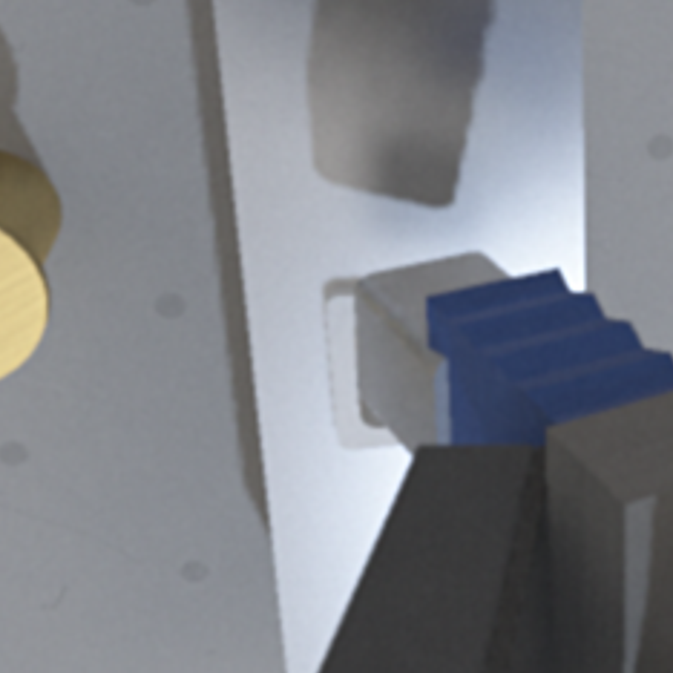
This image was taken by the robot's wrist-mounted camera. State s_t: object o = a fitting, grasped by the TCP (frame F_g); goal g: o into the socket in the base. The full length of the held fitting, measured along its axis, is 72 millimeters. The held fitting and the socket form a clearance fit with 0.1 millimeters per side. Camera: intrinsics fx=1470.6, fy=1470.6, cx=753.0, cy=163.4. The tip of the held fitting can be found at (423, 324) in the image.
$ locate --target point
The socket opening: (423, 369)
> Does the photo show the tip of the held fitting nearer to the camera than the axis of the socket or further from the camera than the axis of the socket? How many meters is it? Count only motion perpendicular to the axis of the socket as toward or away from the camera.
Nearer, 0.0133 m

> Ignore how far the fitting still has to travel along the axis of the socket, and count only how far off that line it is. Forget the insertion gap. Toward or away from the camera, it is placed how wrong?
Too much toward the camera

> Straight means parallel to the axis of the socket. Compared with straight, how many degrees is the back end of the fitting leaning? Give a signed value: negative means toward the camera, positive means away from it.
-3°

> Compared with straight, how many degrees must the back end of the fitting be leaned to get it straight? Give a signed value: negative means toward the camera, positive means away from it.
+3°

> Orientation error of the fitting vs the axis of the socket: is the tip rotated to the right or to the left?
Left

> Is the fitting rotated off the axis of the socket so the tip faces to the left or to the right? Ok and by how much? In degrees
Left, 22°
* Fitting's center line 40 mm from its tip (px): (626, 525)
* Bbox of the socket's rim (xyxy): [351, 307, 491, 429]
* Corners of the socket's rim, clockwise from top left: (351, 316), (486, 307), (491, 418), (360, 429)
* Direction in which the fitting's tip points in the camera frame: [-0.56, -0.30, 0.77]
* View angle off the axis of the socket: 31°
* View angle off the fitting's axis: 33°

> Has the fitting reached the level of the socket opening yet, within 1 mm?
No
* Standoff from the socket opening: 0.0139 m
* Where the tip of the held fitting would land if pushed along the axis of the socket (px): (421, 260)
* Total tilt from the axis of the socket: 22°
